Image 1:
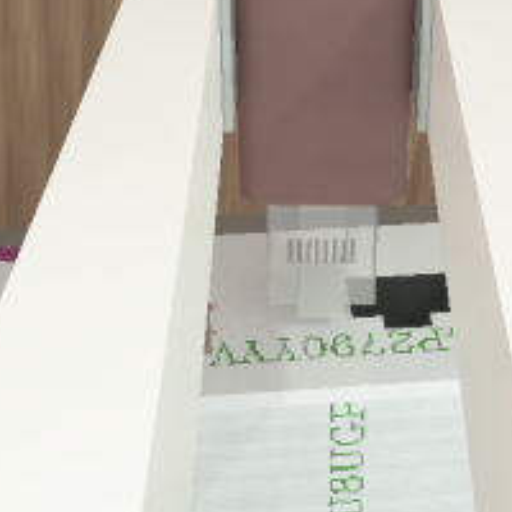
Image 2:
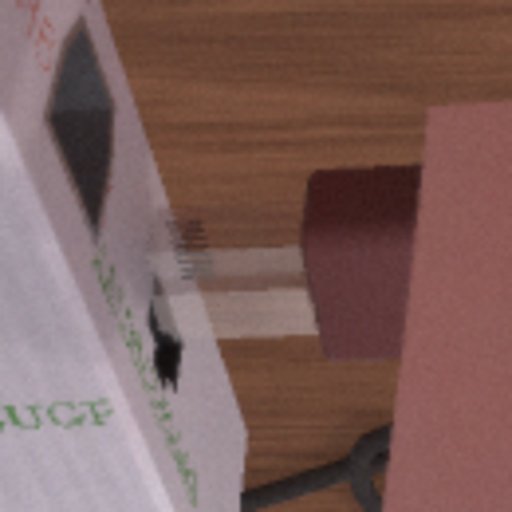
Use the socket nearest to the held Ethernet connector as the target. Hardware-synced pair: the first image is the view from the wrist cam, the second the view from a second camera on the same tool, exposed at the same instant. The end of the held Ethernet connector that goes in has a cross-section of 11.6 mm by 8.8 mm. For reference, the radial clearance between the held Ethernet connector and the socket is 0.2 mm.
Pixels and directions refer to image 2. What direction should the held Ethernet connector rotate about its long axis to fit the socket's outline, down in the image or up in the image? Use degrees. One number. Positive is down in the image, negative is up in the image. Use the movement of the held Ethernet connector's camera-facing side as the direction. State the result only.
5.4
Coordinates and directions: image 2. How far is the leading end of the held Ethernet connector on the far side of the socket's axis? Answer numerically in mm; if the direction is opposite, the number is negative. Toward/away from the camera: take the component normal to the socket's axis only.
-6.9
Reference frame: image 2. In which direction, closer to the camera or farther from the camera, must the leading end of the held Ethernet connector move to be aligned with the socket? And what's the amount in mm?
farther, 6.9 mm
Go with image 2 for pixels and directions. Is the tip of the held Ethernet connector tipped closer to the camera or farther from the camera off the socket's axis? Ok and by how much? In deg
farther, 0.7 degrees
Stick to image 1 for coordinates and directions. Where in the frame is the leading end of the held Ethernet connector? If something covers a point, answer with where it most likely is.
[321, 286]
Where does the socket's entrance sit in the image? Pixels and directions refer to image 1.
[401, 294]
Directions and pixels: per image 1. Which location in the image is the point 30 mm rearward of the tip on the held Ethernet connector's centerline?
[324, 53]
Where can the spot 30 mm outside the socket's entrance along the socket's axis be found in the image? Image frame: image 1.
[409, 62]
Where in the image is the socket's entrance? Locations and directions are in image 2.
[165, 333]
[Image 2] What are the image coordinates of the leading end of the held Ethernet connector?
[163, 274]
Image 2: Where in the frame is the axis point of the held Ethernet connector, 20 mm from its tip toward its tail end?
[369, 264]
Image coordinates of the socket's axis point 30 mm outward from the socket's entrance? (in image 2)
[461, 314]
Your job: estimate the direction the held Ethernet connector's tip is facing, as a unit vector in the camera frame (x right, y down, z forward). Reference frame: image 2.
[-1.00, 0.05, 0.04]
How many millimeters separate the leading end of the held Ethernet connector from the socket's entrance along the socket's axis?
2.0 mm
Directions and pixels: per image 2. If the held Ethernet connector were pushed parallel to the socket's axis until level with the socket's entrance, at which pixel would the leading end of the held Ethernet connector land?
[143, 276]
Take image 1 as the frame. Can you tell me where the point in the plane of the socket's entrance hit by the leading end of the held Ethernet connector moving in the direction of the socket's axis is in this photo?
[321, 300]
